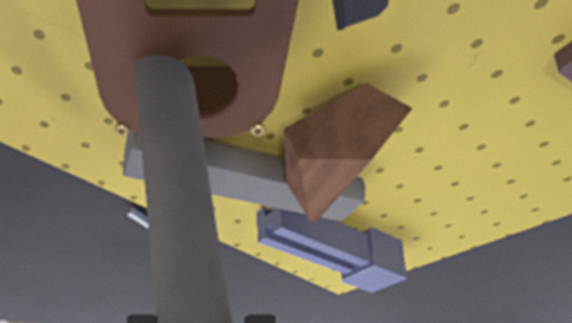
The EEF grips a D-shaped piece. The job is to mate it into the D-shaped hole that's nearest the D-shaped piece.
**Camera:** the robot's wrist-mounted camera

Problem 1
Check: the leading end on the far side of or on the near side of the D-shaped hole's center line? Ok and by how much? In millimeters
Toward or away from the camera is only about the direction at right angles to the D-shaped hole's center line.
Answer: 1.7 mm to the near side

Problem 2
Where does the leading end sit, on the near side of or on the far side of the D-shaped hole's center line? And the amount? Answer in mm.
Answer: 1.7 mm to the near side

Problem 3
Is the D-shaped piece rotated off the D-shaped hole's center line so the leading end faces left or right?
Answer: Left

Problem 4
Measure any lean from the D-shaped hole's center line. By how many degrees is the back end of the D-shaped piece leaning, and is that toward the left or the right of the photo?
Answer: 6°, toward the right.

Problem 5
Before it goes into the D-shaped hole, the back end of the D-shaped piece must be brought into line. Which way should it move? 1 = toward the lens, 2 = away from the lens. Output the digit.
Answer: 2

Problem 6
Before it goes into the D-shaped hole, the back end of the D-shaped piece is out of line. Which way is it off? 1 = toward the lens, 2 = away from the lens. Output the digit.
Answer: 1

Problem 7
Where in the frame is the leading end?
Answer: (158, 89)

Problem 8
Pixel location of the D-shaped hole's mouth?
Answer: (199, 90)

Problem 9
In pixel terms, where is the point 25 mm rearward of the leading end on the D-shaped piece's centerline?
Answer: (164, 146)

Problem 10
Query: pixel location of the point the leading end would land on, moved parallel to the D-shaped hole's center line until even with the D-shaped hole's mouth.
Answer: (158, 84)

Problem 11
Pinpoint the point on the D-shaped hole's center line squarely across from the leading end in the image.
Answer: (199, 95)

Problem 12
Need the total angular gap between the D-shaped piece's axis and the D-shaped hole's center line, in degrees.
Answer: 10
